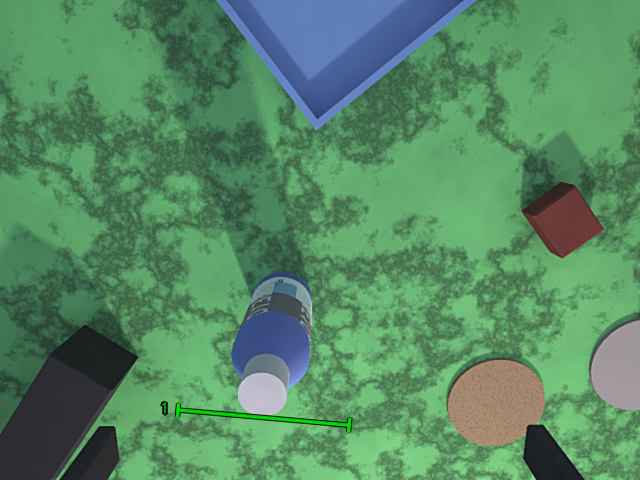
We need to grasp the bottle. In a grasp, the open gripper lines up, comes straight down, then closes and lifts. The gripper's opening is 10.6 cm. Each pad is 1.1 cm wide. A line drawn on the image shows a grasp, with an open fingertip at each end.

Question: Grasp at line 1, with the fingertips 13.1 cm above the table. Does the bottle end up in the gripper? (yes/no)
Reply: no
